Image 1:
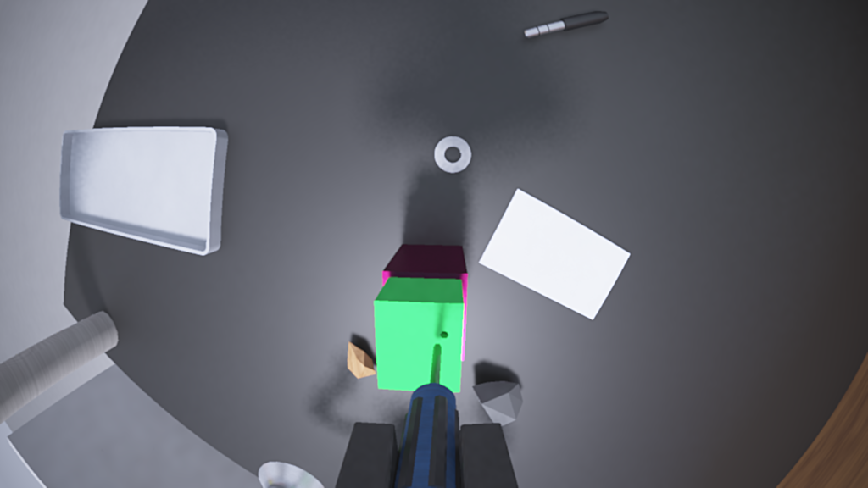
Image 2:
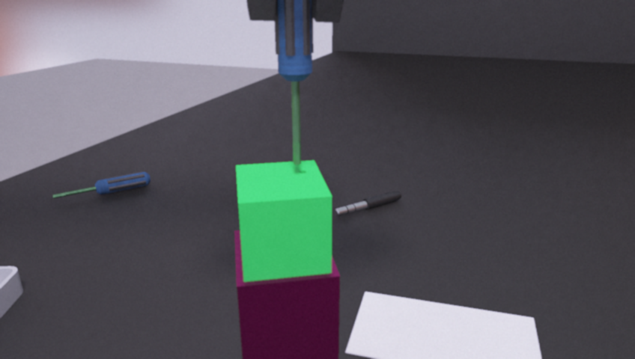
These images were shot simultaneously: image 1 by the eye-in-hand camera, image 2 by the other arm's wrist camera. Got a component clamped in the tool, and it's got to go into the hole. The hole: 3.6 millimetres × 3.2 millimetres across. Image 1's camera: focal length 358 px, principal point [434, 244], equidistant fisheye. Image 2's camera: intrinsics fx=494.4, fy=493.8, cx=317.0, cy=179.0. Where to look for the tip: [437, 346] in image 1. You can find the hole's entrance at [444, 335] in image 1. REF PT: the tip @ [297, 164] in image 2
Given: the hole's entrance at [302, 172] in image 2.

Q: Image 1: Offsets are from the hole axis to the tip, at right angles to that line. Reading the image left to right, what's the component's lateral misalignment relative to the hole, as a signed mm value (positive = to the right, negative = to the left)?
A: -2.4 mm
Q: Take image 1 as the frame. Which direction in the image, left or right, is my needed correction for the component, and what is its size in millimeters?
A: Right, 2.4 mm
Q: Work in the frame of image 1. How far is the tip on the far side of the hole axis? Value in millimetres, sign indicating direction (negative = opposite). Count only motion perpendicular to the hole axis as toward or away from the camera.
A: 2.9
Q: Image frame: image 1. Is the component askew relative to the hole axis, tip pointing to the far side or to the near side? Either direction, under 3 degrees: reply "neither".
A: neither
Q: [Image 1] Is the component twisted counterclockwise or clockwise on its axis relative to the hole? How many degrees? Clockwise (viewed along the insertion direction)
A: Unclear from this view: probably between 24 degrees clockwise and 7 degrees counterclockwise. I'd look again from closer, or from another side.
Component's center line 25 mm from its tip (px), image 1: [435, 379]
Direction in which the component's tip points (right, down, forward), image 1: [0.04, -0.16, 0.99]
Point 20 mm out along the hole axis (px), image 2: [301, 126]
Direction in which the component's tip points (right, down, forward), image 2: [0.01, 0.93, 0.36]
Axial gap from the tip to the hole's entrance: 4.8 mm
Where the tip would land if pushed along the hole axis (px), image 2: [297, 174]
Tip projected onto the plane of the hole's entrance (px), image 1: [437, 341]
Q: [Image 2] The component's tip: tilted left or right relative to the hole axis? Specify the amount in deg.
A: 0 degrees
